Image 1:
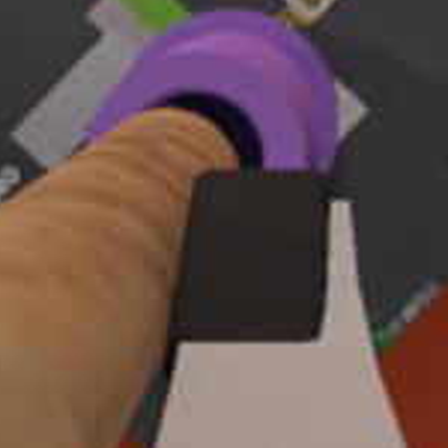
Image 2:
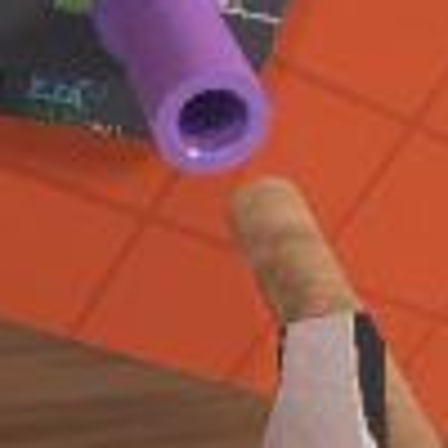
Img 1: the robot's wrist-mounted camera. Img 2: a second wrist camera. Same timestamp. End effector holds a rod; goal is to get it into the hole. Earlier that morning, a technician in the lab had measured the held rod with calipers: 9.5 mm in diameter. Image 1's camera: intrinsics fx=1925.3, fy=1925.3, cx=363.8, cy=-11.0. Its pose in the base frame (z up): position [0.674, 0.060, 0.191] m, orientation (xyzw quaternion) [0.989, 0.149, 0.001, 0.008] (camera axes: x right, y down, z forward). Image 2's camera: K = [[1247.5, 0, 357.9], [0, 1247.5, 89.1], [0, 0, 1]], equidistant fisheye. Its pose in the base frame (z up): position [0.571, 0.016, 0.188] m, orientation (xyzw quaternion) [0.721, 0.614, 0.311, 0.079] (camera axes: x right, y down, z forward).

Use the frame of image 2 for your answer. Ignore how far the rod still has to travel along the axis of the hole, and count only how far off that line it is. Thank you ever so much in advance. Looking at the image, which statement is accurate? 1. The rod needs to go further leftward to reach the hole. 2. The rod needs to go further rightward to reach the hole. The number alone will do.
1
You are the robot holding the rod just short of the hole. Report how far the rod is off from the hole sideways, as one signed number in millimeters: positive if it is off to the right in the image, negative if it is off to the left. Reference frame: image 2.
+1 mm
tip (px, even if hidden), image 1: [166, 182]
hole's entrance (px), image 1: [195, 161]
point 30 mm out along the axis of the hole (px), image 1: [149, 215]
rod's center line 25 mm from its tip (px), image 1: [115, 240]
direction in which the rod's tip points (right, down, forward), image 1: [0.00, -0.02, 1.00]
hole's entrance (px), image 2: [213, 123]
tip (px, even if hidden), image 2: [261, 205]
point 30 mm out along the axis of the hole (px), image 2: [279, 255]
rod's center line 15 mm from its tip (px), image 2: [299, 279]
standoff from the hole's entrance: 2.0 cm
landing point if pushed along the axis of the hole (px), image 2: [218, 120]
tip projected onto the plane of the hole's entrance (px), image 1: [195, 150]
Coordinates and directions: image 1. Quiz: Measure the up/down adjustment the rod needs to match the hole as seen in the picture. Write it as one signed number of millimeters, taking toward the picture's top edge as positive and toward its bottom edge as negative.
-1 mm
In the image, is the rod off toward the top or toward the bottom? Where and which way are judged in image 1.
Top
